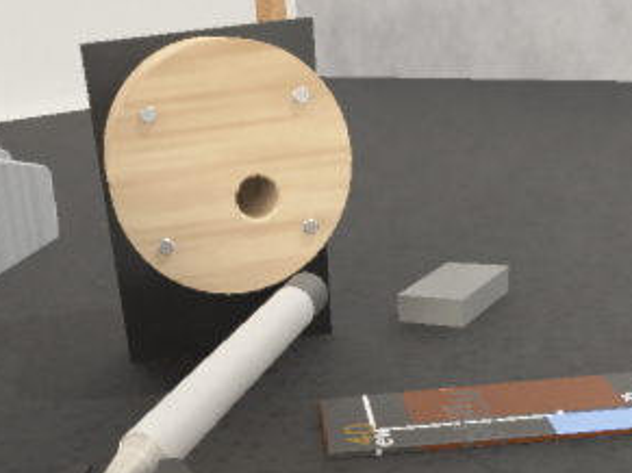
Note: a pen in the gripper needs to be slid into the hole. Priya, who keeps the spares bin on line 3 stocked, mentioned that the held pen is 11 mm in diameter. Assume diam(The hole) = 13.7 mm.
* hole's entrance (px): [257, 198]
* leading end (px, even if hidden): [309, 291]
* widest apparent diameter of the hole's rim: 43 px
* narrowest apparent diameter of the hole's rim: 41 px
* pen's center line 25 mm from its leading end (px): [271, 329]
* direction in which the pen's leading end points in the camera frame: [0.43, -0.50, 0.75]
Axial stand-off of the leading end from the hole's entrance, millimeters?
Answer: Hard to tell from nearly end-on: probably 62 to 95 mm. A side view would help.
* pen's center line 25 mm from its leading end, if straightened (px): [333, 318]
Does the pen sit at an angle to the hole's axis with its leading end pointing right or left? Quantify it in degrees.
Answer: 34 degrees right
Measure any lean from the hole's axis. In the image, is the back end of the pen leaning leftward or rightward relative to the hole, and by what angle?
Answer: Leftward, 34°
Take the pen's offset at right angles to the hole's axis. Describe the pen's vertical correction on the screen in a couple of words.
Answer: Move it up
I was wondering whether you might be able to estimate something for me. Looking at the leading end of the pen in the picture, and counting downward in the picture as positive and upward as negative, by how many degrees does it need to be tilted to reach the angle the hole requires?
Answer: +8°
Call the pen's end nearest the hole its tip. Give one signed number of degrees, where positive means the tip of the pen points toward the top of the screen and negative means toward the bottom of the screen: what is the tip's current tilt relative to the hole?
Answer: 8
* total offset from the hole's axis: 11.3 mm
